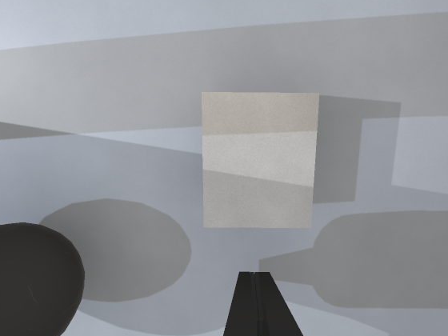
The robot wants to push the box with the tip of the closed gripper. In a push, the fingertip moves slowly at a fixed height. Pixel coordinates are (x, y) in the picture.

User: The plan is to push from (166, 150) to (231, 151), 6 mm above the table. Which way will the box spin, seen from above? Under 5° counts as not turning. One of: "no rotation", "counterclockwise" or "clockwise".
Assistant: no rotation
